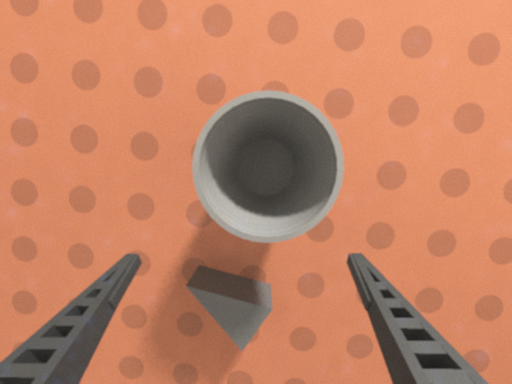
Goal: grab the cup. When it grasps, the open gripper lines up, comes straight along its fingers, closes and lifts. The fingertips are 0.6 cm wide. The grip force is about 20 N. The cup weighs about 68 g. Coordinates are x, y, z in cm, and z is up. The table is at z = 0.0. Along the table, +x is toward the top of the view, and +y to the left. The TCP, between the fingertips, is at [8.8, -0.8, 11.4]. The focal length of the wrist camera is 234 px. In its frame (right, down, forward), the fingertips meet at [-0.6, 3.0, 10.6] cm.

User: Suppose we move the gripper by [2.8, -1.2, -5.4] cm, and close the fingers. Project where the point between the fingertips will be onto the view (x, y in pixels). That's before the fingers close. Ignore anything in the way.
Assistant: [267, 186]

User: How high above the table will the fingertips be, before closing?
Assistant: 6.0 cm

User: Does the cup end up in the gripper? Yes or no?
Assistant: Yes

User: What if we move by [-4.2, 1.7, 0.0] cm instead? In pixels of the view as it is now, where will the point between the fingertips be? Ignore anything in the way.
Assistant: [207, 341]

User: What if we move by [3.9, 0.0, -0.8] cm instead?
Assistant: [243, 171]
